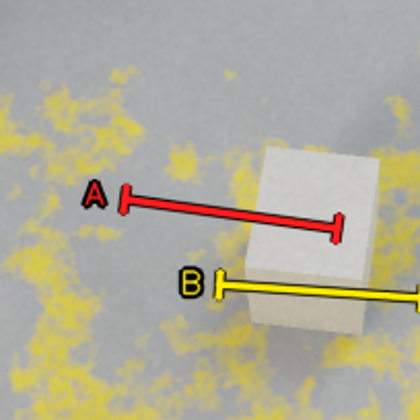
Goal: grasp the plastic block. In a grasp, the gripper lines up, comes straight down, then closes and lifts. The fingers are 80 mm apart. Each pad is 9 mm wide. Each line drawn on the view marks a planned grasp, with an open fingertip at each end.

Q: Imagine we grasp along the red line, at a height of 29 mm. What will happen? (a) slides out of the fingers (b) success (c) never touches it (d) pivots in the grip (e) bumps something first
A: e
